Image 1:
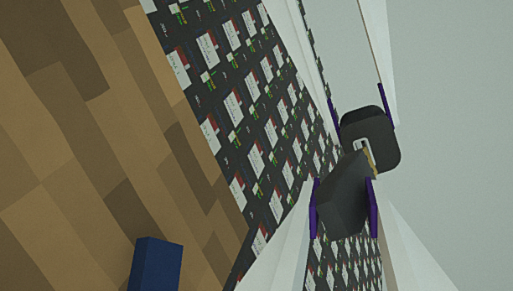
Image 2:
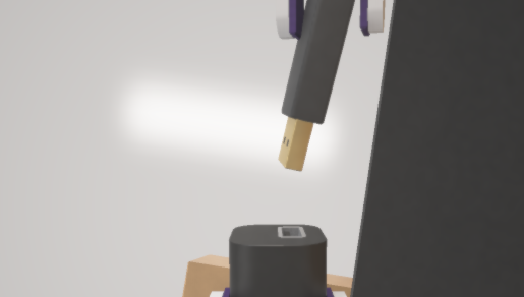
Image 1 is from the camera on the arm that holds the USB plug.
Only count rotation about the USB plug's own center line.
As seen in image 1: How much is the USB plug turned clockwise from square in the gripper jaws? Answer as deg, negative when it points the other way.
-24
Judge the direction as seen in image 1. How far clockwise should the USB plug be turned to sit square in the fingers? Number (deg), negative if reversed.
24
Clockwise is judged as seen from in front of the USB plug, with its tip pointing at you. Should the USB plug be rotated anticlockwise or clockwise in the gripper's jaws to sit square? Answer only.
Anticlockwise
